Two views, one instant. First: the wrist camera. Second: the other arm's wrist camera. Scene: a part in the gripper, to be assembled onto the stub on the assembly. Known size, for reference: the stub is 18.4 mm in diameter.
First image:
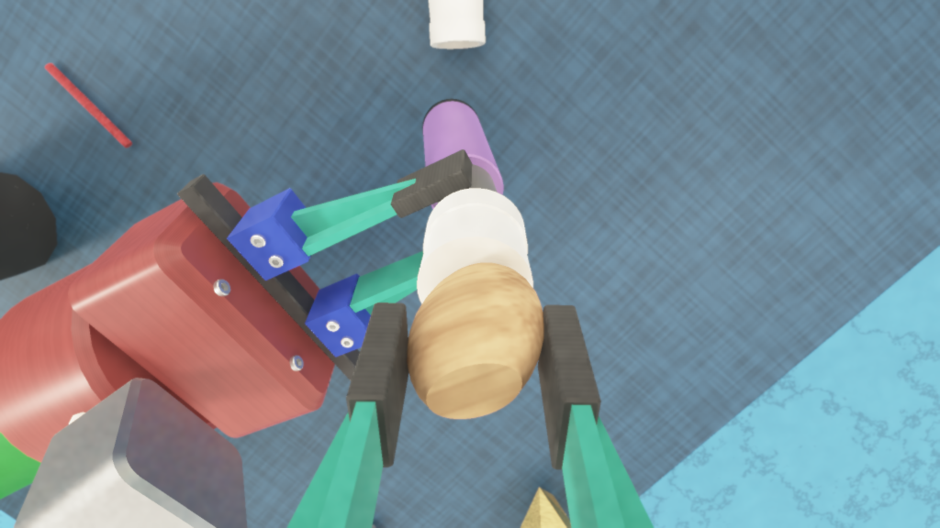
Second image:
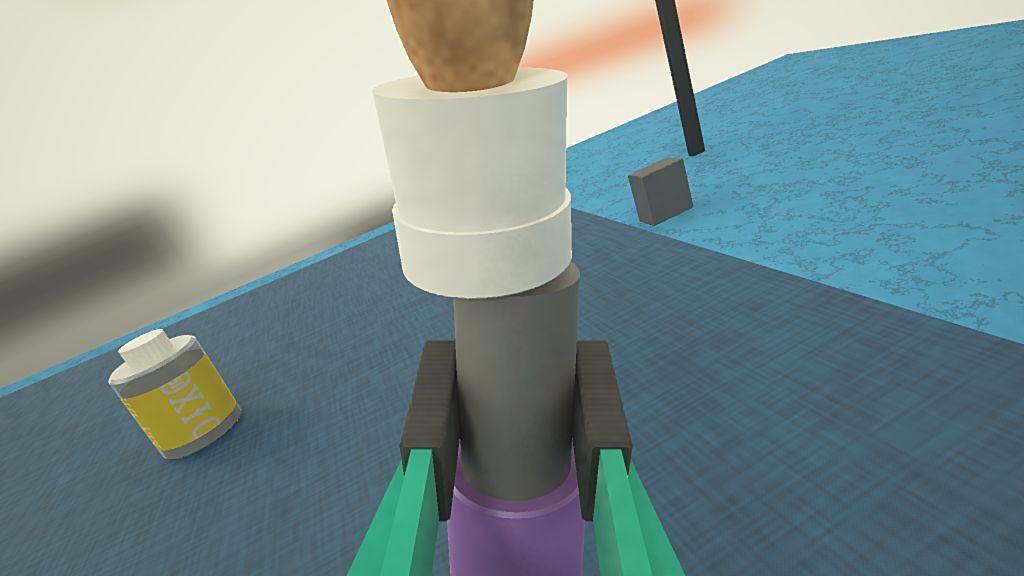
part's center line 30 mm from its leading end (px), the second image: (465, 33)
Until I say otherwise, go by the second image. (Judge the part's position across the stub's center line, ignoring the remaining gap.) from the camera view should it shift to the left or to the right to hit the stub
to the right
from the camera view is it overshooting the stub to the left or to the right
to the left
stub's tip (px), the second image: (516, 270)
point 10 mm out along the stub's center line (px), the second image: (516, 203)
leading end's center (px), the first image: (475, 233)
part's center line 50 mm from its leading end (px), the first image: (473, 372)
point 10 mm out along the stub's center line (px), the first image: (482, 265)
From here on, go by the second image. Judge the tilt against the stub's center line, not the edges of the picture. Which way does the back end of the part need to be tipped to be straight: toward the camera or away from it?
The back end needs to be tipped away from the camera.
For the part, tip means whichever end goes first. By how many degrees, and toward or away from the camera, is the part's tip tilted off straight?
5 degrees, away from the camera.
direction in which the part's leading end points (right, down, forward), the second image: [0.06, 0.88, 0.47]
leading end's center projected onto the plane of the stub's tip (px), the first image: (475, 230)
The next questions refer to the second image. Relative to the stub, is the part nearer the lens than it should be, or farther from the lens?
Farther
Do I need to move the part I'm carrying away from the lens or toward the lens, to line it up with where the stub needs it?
I need to move it toward the lens.
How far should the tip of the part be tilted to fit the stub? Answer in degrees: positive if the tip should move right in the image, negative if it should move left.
-4°
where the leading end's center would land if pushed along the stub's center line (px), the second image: (487, 267)
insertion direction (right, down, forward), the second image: [0.00, 0.93, 0.38]
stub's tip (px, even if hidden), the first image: (478, 244)
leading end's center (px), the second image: (487, 258)
